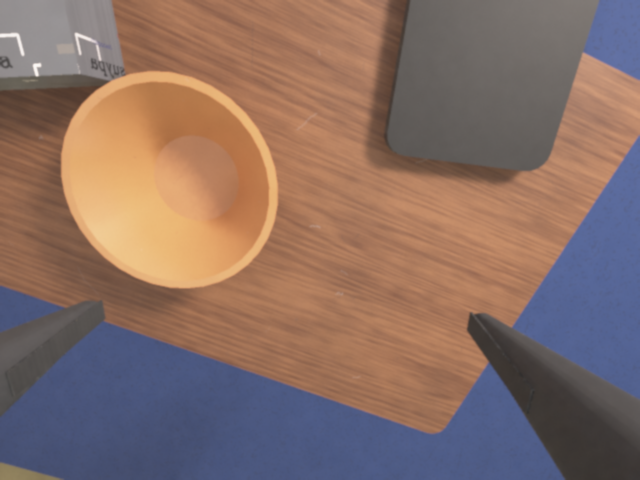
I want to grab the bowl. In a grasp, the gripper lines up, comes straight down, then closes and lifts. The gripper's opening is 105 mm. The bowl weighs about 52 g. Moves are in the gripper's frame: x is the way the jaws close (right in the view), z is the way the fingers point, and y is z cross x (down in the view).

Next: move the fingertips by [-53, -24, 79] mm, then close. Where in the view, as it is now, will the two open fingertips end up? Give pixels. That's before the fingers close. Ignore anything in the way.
[85, 181] and [302, 187]

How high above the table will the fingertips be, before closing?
10 mm

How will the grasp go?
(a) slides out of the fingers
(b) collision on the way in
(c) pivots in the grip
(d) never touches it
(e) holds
e

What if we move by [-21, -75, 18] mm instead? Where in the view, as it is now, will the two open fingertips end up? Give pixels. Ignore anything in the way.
[22, 30] and [407, 40]

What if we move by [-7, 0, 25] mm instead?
[126, 274] and [420, 283]

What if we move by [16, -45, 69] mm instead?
[218, 140] and [457, 147]

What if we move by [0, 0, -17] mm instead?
[60, 344] and [496, 359]
